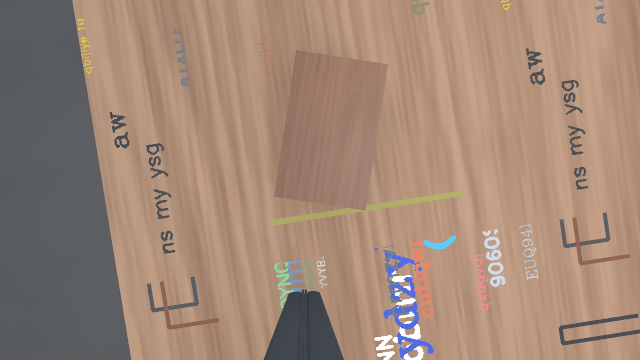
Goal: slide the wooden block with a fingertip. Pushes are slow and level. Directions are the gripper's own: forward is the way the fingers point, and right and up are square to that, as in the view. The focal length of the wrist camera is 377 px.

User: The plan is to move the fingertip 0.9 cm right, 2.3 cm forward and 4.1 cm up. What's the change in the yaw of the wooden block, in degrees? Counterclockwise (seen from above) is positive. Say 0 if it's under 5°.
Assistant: 0
